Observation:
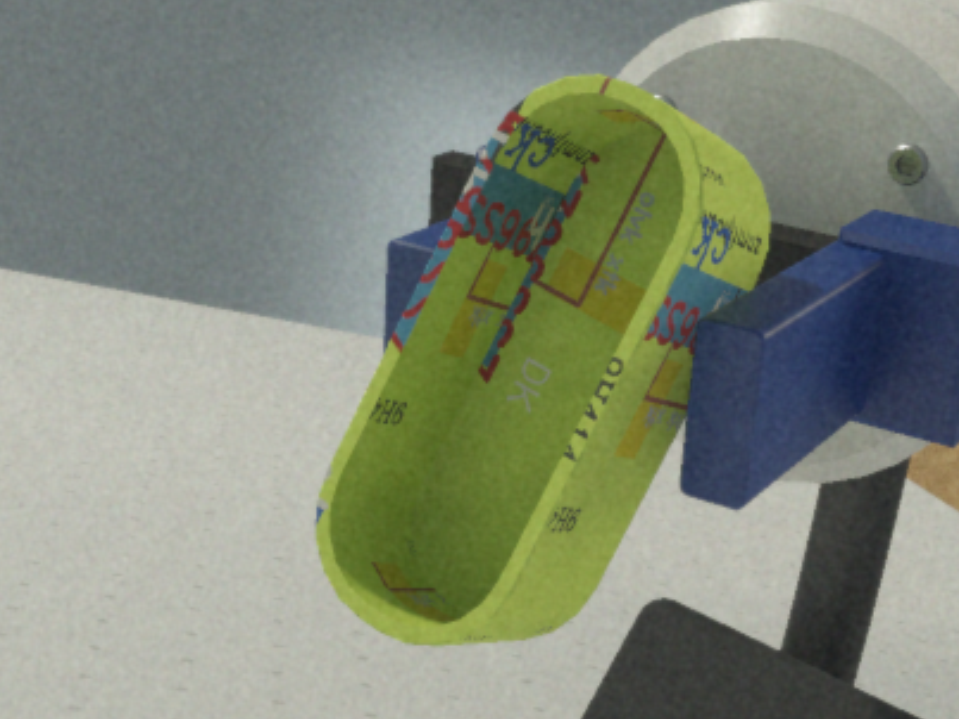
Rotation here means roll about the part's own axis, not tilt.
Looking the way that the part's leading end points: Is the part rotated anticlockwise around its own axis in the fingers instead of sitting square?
Yes
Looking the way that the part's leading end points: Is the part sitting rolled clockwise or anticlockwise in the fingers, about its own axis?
Anticlockwise
